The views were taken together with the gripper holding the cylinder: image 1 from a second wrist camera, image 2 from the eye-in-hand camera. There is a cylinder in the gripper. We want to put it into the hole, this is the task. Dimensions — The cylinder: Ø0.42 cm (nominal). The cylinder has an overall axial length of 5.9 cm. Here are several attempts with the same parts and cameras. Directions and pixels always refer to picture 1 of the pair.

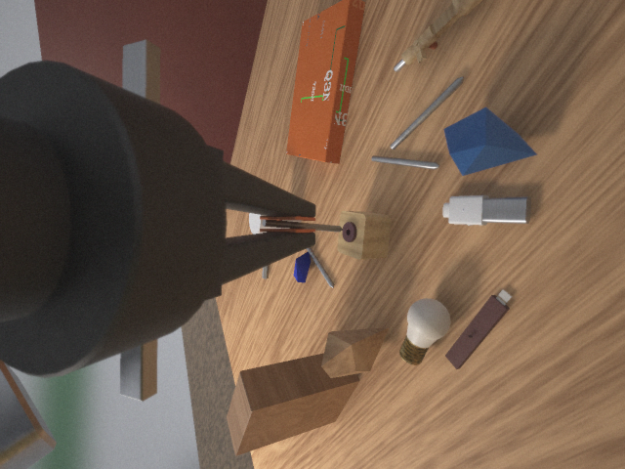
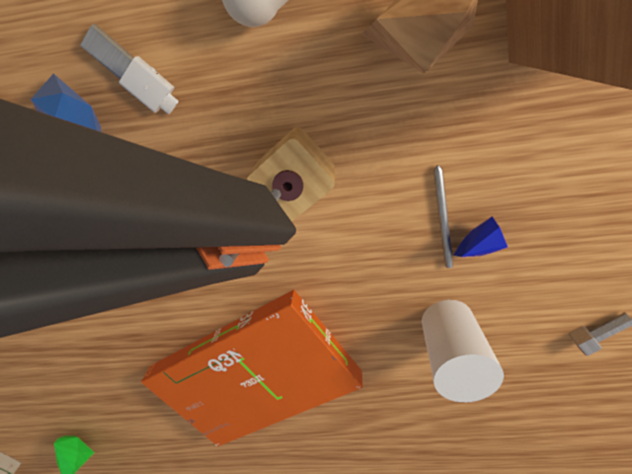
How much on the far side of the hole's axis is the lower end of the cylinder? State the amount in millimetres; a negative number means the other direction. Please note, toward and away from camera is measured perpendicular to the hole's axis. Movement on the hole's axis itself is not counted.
-3
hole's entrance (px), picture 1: (348, 232)
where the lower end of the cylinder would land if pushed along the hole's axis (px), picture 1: (350, 229)
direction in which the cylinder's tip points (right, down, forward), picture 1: [0.81, 0.06, 0.59]

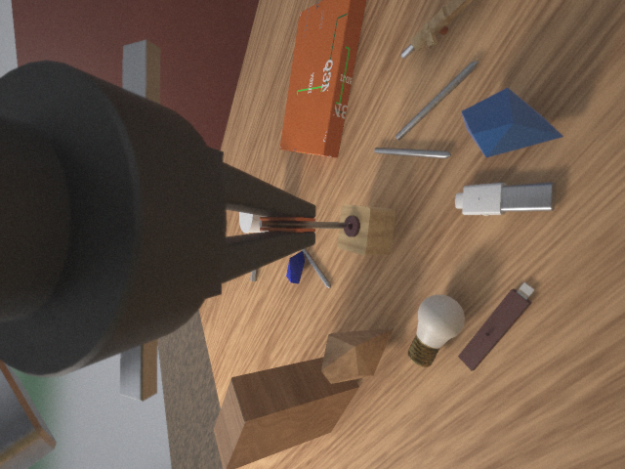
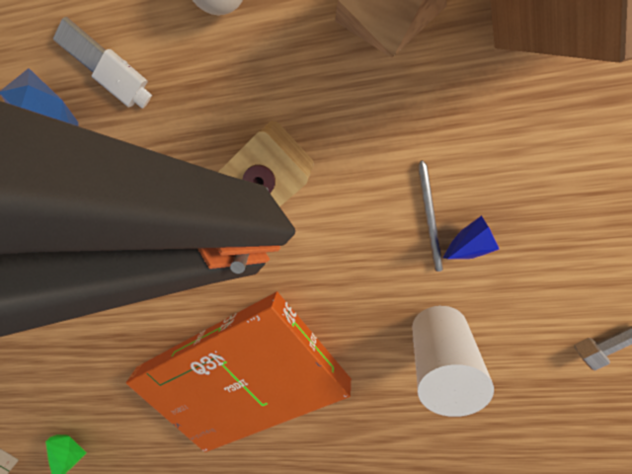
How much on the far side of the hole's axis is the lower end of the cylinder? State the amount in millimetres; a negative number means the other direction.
4
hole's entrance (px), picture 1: (350, 226)
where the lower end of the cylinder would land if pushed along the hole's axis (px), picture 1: (346, 225)
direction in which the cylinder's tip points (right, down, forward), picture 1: [0.89, 0.01, 0.46]
